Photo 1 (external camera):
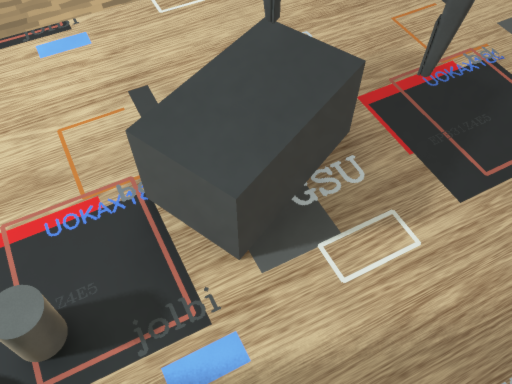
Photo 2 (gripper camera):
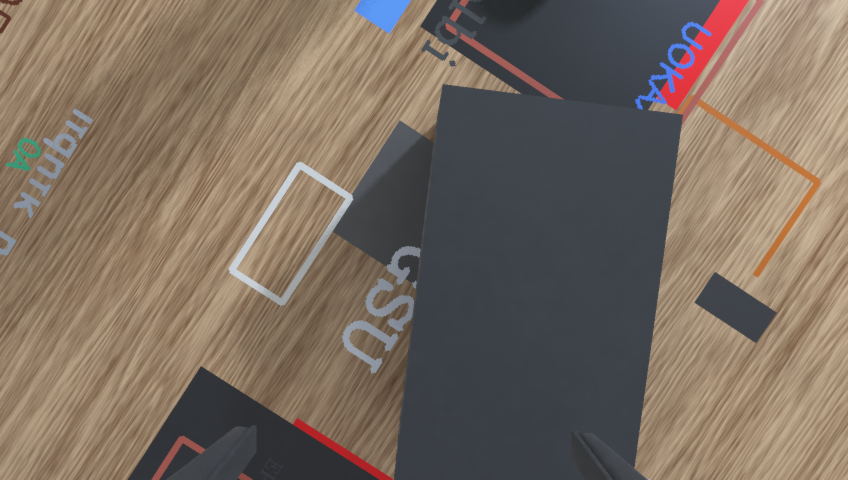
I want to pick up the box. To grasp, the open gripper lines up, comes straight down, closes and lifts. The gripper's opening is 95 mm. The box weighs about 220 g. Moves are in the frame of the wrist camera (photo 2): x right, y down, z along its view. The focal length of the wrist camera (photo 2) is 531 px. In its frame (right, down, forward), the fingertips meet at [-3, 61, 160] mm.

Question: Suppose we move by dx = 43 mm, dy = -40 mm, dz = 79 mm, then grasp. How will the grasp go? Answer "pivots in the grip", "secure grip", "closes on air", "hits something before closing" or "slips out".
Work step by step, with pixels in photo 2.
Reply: Open fingertips: [408, 283] and [618, 287]
Their height above the table: 20 mm
Way in: clear.
The fingers overlap it by 51 mm from their tips.
Width at the pads: 86 mm
Once gripped, the pads press on it about 5° from head-on.
Weight: about 220 g
Center of mass: [518, 290], 3 mm horizontally from the middle of where it's gripped
The pads can hold that.
Answer: secure grip

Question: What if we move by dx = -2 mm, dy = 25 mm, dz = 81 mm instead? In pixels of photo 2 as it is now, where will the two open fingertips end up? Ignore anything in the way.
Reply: [307, 427] and [516, 431]

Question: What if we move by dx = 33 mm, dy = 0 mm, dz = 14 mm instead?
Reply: [370, 422] and [659, 428]
